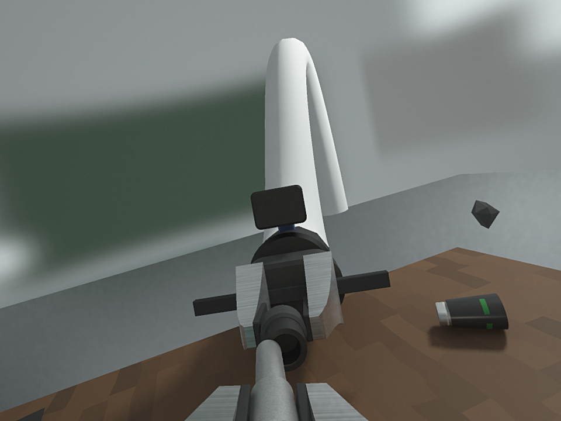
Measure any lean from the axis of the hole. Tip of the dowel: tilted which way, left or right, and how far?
2° to the left
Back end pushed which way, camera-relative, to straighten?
Away from the camera.
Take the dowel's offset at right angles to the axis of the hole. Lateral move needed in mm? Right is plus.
6.1 mm
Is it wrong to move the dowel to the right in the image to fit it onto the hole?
No
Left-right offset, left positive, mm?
6.1 mm
